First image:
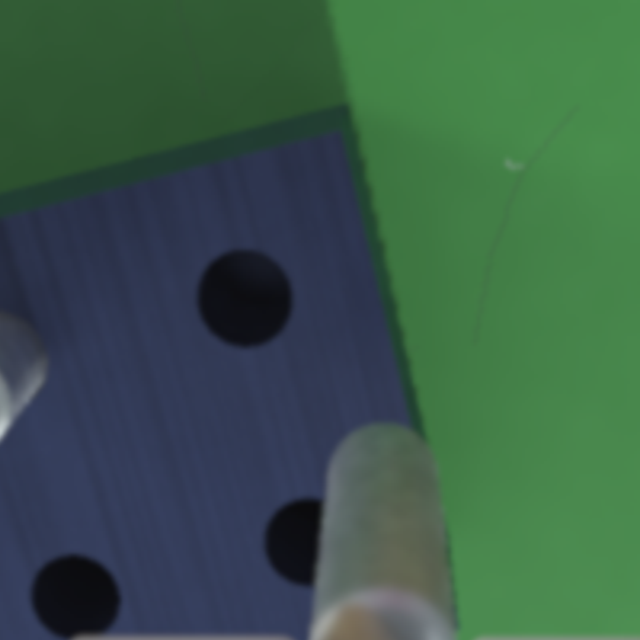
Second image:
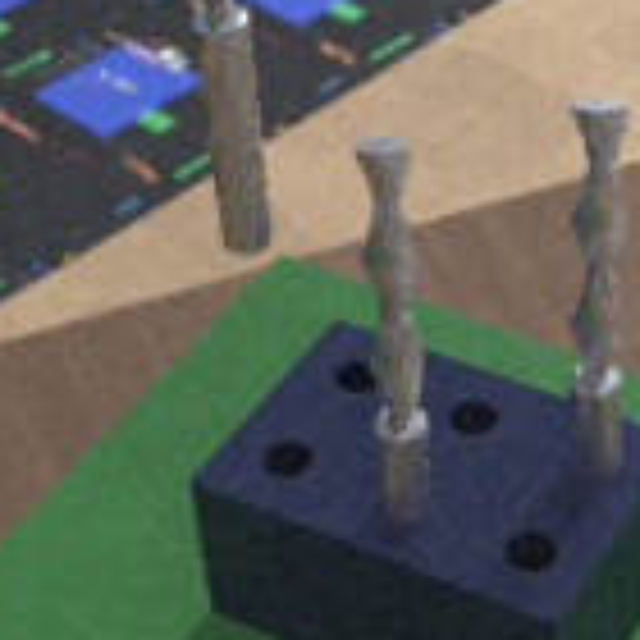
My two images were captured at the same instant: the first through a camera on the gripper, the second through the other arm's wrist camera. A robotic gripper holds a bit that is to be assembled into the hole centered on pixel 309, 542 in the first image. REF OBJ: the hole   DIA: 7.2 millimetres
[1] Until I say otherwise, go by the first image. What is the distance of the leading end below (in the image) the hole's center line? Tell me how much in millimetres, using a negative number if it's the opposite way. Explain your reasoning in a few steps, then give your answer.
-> Leading end at (383, 475), hole at (309, 542)
Gap along the axis ≈ 29.4 mm
Pushed straight in, it lands at (383, 381)
Its miss has a component of 160.9 px toward the top of the picture
Scale that way ≈ 12.93 px/mm
Offset = 160.9 / 12.93 = 12.4 mm
Answer: -12.4
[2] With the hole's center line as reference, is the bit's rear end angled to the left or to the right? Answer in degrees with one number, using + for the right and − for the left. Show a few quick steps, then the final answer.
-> Leading end at (383, 475)
20 mm back along its center line: (383, 566)
If it were straight, that would be at (383, 566)
The difference has a component of 0.0 px to the left
At about 18.89 px/mm, that's 0.0 / 18.89 = 0.0 mm
Its rear end leans asin(0.0 / 20) = 0° that way
Answer: 0
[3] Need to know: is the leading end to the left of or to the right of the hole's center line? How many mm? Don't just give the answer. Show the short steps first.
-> Leading end at (383, 475), hole at (309, 542)
Gap along the axis ≈ 29.4 mm
Pushed straight in, it lands at (383, 381)
Its miss has a component of 75.8 px to the right
Scale that way ≈ 13.02 px/mm
Offset = 75.8 / 13.02 = 5.8 mm
Answer: 5.8 mm right
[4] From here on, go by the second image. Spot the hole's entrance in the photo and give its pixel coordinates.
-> (358, 376)
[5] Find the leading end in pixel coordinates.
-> (248, 243)
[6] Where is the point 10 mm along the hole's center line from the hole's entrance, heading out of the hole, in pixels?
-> (353, 324)
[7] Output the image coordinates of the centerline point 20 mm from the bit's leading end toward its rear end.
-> (232, 120)
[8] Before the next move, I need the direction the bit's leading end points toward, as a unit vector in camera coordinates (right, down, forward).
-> [0.02, 0.76, 0.65]
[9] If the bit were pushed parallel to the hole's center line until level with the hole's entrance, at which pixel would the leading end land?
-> (268, 403)
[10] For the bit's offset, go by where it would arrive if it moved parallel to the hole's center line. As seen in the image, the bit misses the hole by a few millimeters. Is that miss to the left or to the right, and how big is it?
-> To the left, 13.3 mm
